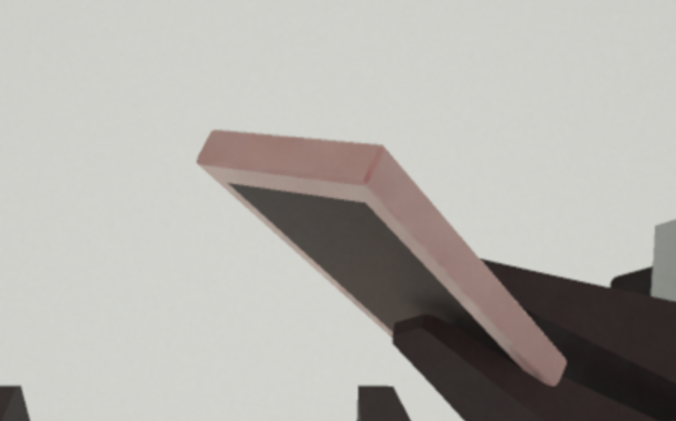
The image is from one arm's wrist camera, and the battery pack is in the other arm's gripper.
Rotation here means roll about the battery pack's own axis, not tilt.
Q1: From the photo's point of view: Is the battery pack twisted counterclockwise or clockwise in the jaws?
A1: clockwise
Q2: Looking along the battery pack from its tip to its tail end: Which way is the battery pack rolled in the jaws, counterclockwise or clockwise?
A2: clockwise
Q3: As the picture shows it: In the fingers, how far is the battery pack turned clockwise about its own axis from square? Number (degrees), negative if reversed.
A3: +18
